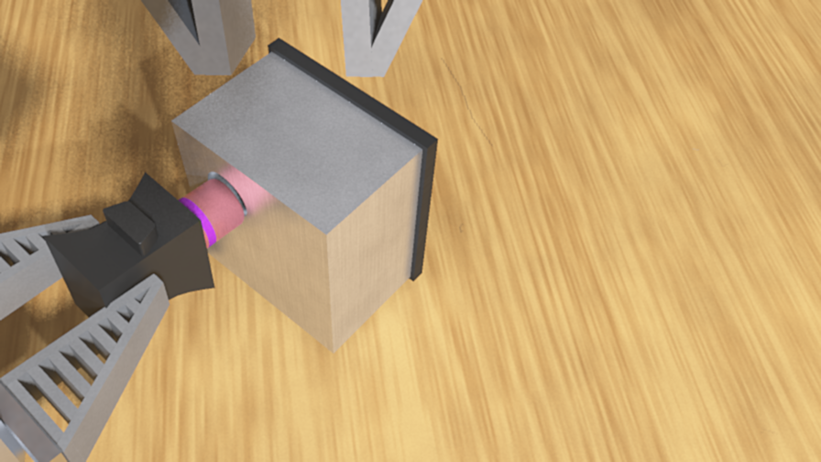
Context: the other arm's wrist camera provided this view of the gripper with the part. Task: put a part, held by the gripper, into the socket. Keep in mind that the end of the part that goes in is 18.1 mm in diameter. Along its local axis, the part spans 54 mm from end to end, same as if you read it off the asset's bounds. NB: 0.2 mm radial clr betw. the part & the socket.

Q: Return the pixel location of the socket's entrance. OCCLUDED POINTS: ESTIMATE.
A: (227, 194)
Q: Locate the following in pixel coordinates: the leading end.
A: (227, 200)
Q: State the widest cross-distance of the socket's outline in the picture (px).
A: 56 px
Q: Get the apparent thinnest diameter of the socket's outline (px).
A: 19 px
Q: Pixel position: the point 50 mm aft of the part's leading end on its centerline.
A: (98, 289)
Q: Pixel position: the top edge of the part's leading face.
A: (211, 179)
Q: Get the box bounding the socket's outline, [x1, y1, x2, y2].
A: [207, 171, 246, 216]
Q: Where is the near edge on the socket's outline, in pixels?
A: (235, 188)
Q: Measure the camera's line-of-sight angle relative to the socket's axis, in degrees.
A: 70°
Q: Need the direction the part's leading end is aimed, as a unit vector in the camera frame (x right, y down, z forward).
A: [0.66, -0.56, 0.50]
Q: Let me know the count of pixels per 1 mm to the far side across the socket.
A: 1.1
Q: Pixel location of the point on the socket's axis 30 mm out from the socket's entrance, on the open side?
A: (156, 250)
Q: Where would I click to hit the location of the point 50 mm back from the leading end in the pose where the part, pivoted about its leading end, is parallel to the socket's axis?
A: (104, 297)
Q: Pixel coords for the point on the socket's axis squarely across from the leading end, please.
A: (225, 195)
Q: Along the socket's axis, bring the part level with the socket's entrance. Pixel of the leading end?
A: (228, 199)
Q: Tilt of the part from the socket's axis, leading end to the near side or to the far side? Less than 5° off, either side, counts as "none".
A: none
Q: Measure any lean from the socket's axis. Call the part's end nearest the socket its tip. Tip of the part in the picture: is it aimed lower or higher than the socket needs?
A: lower
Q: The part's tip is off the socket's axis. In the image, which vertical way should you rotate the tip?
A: Up
